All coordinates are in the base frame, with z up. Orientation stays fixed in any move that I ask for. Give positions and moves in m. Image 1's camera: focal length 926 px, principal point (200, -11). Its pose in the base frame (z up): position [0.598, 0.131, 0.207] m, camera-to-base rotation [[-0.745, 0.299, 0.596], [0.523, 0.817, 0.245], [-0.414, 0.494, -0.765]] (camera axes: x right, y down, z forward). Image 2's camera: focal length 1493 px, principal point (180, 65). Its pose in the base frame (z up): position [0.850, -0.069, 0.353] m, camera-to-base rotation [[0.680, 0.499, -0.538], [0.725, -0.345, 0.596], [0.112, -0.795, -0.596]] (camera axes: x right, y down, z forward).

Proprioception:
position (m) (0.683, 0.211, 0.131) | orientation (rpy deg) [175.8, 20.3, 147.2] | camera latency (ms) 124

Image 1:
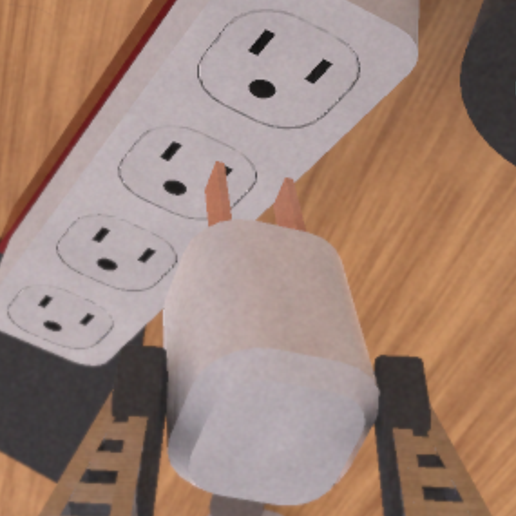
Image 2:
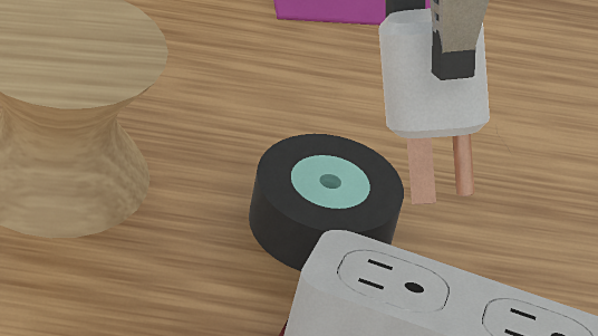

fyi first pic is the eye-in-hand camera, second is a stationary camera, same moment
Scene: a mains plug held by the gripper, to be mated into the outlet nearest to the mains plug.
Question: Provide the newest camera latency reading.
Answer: 124 ms
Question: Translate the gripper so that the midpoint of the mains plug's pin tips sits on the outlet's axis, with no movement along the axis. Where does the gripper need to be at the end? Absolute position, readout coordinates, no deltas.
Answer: (0.677, 0.209, 0.131)
